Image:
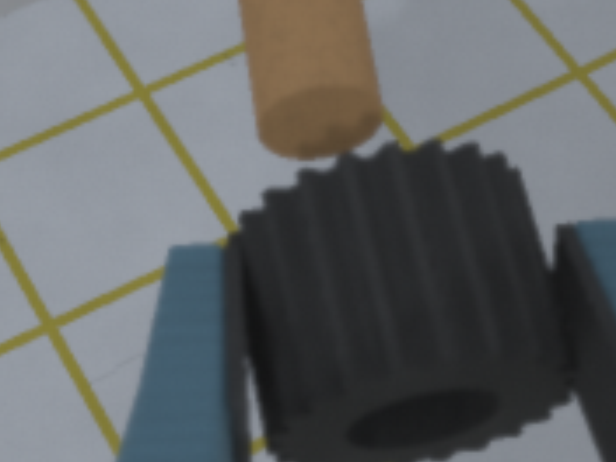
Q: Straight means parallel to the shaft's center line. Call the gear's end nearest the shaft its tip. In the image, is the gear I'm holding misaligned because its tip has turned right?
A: No
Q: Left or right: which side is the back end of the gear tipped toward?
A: Right
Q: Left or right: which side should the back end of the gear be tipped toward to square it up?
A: Left
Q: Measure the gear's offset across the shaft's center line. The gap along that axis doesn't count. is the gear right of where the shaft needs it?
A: yes
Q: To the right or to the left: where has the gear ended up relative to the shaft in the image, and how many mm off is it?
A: To the right, 3.5 mm
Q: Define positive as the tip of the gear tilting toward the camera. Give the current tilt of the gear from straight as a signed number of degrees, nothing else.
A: 3
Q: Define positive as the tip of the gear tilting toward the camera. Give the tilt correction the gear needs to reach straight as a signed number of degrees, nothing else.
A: -3
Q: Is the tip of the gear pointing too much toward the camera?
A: Yes
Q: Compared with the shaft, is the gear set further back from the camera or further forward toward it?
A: Further forward
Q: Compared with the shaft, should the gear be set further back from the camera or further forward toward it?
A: Further back
